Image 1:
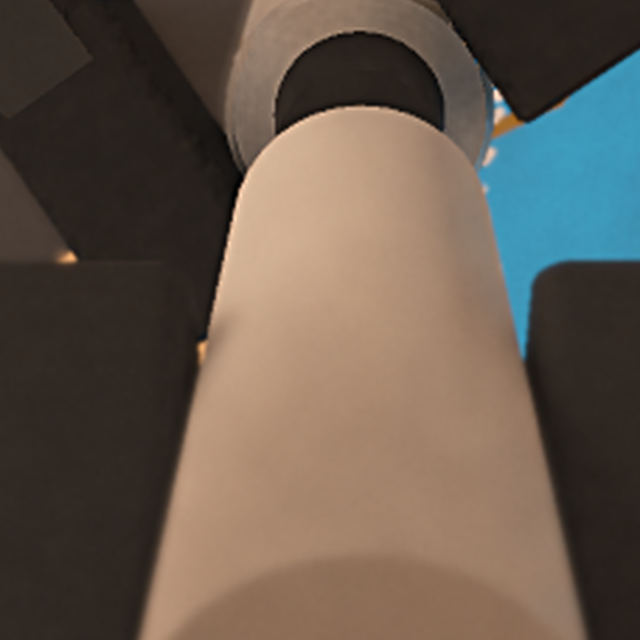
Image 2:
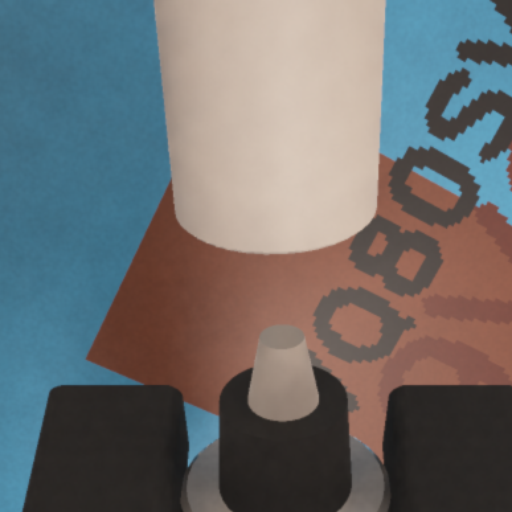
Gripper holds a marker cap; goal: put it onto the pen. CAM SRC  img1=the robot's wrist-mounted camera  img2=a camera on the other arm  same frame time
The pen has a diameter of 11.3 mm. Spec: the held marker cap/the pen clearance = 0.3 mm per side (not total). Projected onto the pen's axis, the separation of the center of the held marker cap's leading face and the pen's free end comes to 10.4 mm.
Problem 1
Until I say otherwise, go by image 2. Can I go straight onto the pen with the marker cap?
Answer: Yes. It's lined up and straight, so slide it straight on.
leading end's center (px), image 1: (362, 229)
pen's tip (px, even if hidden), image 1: (358, 176)
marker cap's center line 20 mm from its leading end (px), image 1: (362, 368)
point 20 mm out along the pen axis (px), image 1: (356, 289)
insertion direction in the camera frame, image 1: [-0.01, -0.30, 0.95]
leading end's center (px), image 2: (275, 208)
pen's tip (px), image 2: (281, 336)
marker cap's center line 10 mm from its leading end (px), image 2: (271, 59)
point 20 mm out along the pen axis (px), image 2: (275, 66)
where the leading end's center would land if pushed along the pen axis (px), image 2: (279, 335)
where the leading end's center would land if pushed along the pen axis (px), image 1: (362, 176)
